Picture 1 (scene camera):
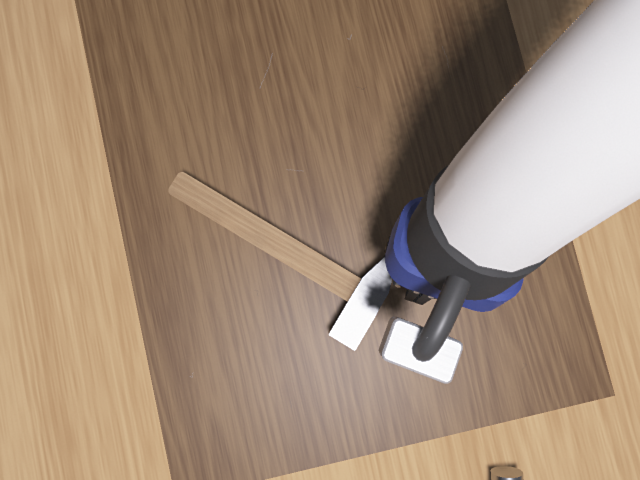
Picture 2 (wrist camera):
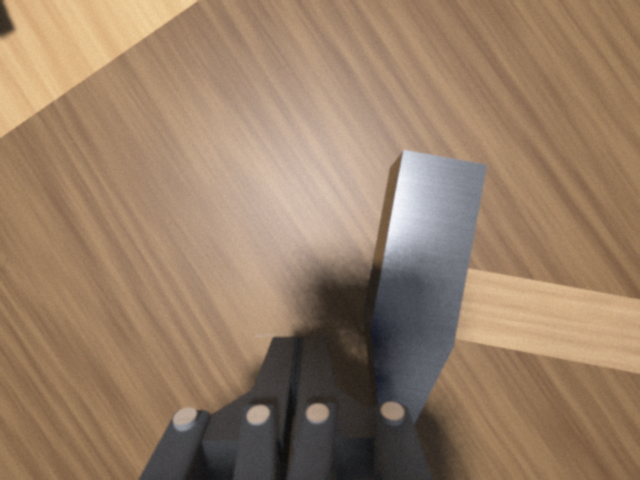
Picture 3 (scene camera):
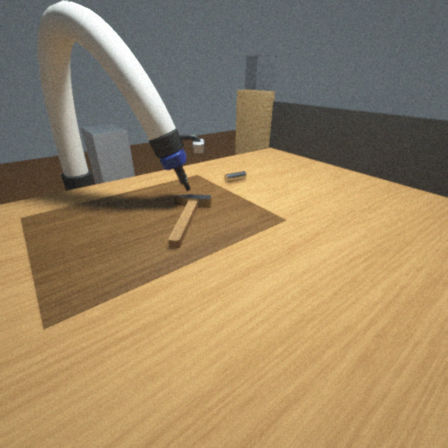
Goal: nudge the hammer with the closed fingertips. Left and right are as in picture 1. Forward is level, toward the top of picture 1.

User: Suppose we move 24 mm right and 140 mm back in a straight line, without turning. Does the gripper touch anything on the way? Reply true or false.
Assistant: false
